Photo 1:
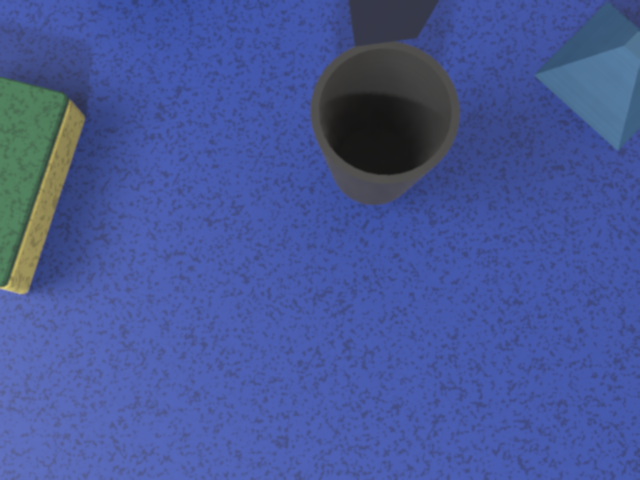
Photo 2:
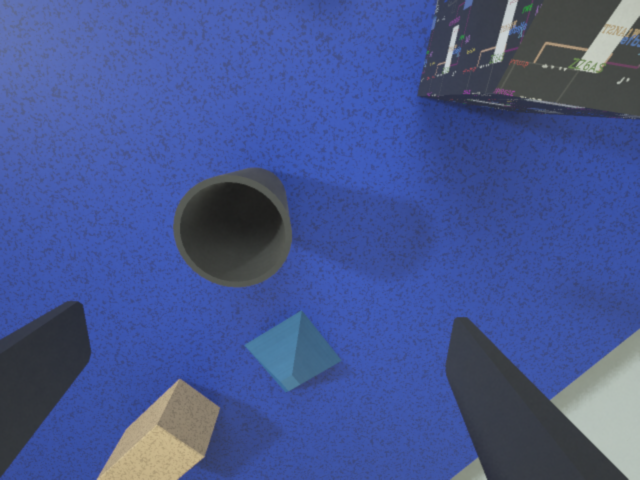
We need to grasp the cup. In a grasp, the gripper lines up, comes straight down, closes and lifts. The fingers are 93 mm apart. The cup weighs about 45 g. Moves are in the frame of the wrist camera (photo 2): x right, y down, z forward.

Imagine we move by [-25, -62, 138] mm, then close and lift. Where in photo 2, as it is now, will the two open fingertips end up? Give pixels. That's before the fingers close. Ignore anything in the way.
[181, 174] and [333, 181]

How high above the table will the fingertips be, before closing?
38 mm

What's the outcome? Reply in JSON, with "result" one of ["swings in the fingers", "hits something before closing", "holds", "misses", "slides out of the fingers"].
{"result": "holds"}
